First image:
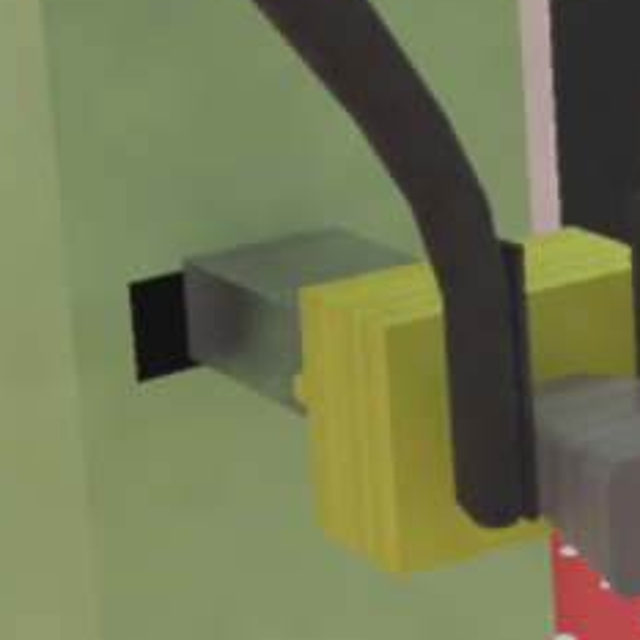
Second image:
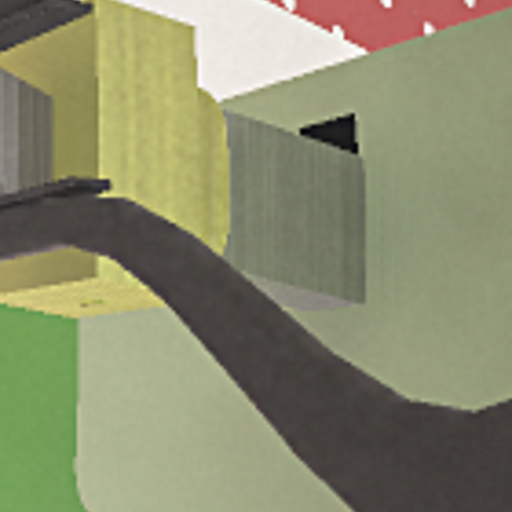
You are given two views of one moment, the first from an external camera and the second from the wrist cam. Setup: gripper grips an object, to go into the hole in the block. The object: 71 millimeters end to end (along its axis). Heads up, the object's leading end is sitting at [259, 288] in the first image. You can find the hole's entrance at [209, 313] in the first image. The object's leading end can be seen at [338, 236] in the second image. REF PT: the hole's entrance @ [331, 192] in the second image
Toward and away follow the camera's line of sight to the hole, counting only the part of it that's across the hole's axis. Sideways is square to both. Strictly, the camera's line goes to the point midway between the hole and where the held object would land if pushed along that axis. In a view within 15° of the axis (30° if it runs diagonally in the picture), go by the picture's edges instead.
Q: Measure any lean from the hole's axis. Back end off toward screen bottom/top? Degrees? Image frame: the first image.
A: Toward screen bottom, 2°
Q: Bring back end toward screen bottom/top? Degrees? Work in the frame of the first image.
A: Toward screen top, 2°
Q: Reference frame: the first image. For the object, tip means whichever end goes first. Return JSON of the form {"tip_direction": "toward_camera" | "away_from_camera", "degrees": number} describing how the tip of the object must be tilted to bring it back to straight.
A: {"tip_direction": "toward_camera", "degrees": 3}
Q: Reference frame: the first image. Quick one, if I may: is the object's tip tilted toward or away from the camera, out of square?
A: Away
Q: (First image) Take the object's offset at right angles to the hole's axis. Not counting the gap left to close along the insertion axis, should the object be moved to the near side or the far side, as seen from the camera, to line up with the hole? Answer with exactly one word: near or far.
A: near
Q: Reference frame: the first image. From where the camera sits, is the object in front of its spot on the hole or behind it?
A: behind
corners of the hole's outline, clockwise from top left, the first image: [127, 283], [280, 245], [287, 343], [137, 383]
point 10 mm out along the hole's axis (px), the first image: [266, 336]
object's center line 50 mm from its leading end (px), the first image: [559, 425]
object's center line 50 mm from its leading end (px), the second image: [11, 145]
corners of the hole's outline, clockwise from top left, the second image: [298, 128], [354, 112], [364, 261], [306, 270]
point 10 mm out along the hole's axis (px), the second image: [277, 180]
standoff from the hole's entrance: 1 mm
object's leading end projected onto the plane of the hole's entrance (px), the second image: [342, 237]
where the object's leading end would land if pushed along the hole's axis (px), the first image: [255, 287]
